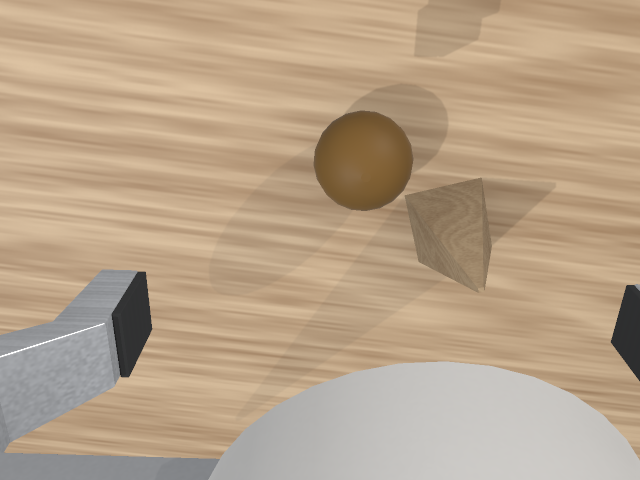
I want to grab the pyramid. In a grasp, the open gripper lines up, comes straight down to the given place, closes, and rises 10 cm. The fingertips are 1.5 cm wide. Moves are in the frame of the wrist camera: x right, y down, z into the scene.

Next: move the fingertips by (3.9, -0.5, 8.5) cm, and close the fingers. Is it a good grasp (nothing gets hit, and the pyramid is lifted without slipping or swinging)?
Yes

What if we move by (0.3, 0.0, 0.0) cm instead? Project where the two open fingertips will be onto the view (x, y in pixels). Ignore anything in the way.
(163, 300) and (630, 313)

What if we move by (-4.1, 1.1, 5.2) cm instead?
(64, 320) and (398, 330)
